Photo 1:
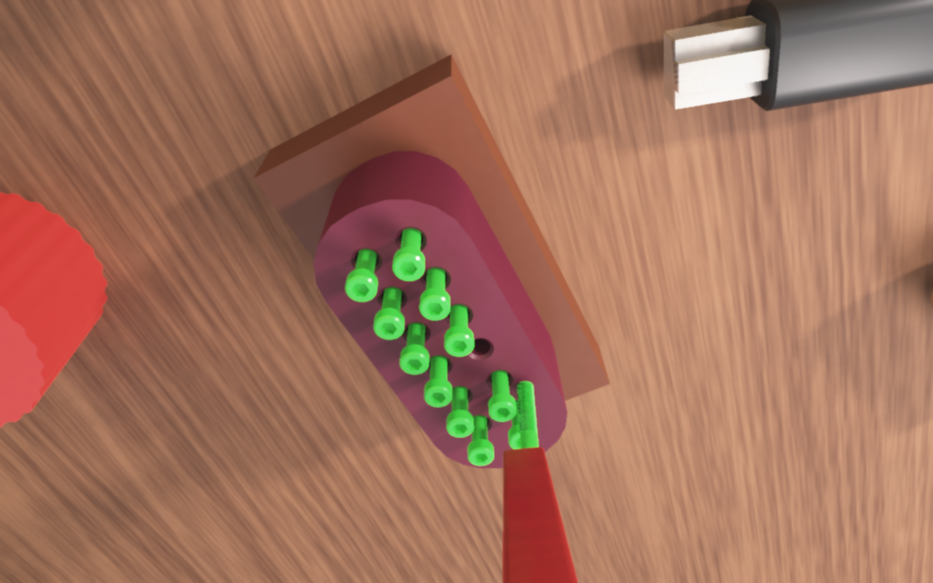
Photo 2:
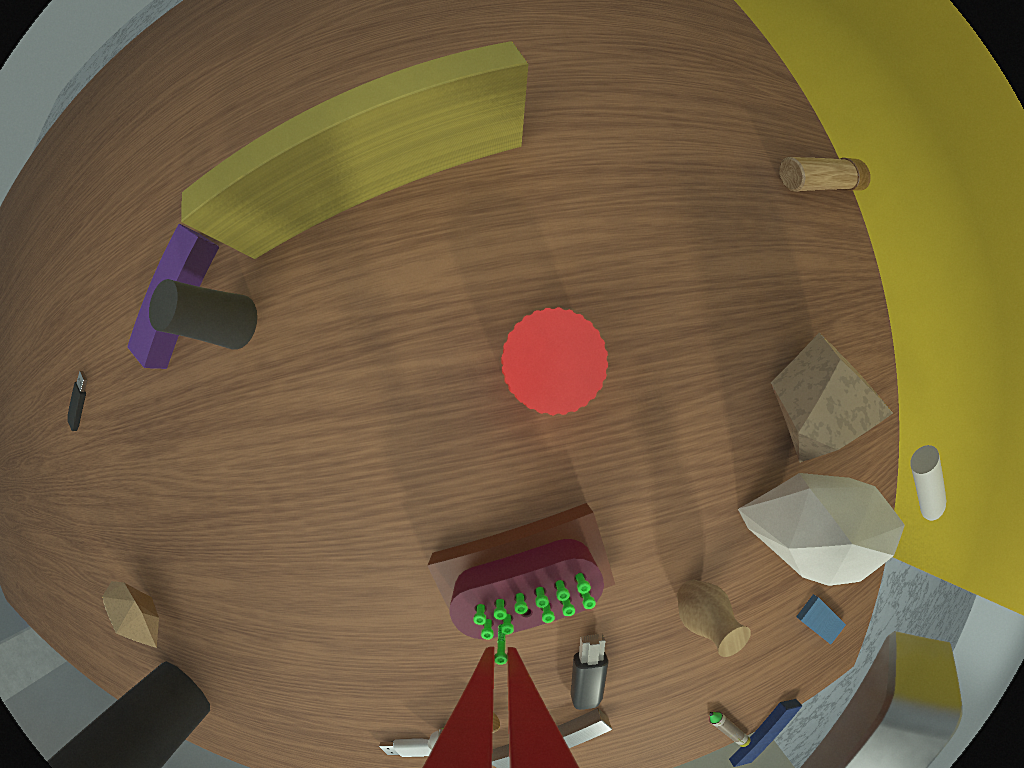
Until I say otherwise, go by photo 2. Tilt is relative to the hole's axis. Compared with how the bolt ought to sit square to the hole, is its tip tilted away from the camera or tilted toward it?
Away from the camera

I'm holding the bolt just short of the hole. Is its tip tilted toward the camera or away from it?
Away from the camera.

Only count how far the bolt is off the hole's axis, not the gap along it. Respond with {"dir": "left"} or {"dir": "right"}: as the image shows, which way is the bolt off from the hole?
{"dir": "left"}

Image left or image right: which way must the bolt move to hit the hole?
Image right

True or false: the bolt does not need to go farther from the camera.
True

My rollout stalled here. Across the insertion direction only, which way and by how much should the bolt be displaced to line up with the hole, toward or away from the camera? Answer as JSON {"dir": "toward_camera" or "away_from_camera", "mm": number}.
{"dir": "toward_camera", "mm": 6.5}
